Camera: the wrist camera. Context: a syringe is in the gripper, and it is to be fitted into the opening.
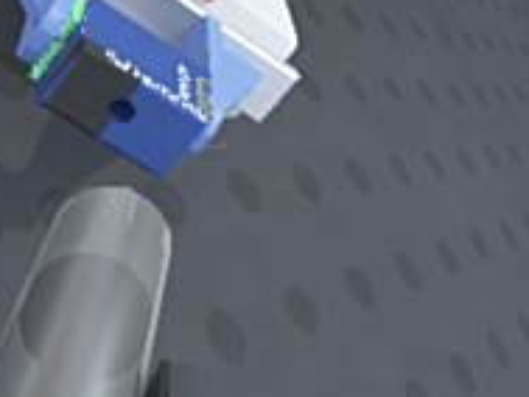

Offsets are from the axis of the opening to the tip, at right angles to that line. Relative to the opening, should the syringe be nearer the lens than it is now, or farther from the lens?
Nearer

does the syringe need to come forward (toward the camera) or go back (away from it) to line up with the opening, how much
forward, 1.3 mm

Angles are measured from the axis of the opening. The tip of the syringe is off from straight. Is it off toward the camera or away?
away

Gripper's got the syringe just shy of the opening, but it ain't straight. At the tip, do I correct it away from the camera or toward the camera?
Toward

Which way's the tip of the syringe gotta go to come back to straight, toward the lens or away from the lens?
Toward

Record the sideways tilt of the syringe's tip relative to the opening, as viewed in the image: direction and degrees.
Right, 6°

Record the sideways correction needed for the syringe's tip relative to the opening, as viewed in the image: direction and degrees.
Left, 6°

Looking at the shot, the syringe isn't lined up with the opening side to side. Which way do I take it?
Left
